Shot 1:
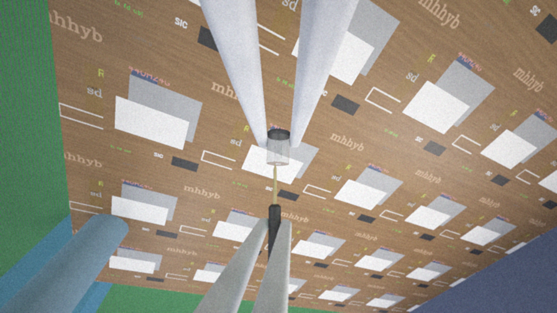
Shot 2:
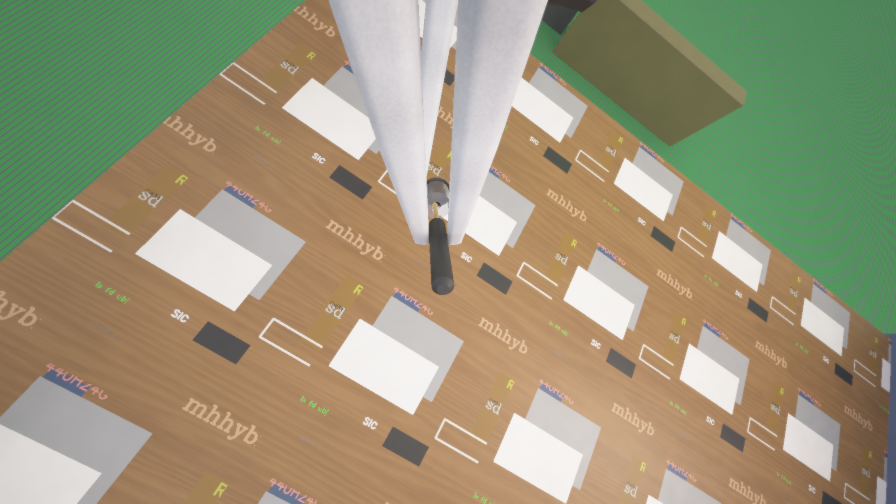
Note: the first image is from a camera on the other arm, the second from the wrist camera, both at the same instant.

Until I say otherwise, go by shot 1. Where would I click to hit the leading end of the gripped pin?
(275, 163)

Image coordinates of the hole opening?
(277, 163)

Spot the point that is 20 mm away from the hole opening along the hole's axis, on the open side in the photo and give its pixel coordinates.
(276, 191)

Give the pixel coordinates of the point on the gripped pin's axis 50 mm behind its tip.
(274, 237)

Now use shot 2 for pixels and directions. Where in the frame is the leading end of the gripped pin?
(434, 201)

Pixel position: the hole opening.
(436, 205)

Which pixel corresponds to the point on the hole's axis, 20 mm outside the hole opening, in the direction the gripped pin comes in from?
(437, 220)

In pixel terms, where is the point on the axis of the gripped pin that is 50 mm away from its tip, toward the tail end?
(438, 245)

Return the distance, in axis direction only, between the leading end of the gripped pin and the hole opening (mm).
0.2 mm

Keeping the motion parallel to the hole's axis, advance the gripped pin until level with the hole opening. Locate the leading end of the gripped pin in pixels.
(434, 201)

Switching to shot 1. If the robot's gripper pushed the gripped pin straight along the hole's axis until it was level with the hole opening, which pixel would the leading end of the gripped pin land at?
(275, 163)

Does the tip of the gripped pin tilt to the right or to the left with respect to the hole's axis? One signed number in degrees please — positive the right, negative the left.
-2

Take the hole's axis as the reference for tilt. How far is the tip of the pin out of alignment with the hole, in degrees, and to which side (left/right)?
2 degrees, left

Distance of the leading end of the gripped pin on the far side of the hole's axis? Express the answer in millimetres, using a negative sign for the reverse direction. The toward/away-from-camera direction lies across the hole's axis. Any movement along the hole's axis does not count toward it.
-2.1

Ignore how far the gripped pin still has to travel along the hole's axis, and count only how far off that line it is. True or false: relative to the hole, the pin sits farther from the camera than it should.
False
